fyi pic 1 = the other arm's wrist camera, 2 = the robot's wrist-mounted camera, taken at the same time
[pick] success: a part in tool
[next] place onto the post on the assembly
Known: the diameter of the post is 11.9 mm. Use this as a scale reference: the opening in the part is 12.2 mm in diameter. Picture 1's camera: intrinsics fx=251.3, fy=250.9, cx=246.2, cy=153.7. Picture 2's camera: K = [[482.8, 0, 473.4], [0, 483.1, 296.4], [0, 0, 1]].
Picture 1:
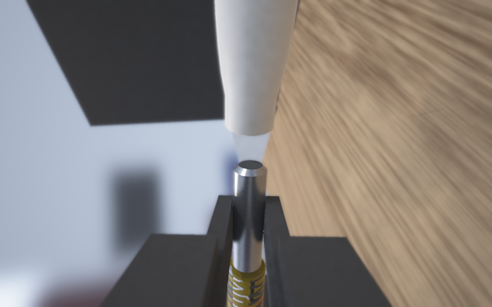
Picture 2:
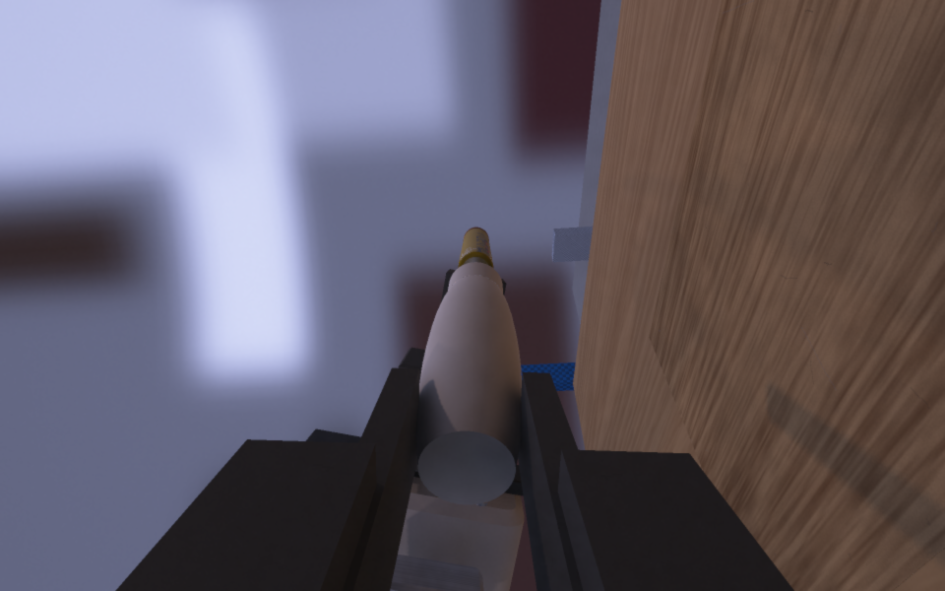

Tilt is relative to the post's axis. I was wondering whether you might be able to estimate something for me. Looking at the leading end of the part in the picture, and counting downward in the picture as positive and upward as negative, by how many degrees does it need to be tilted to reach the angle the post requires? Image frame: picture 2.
+11°
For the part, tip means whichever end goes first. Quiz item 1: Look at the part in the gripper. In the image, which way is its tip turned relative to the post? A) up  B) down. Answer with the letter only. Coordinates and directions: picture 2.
A
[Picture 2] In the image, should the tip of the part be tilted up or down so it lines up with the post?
down
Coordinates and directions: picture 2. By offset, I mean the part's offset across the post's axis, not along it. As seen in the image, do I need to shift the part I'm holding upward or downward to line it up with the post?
downward
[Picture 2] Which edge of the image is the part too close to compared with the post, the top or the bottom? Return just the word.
top
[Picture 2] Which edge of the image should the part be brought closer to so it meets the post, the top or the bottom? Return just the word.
bottom
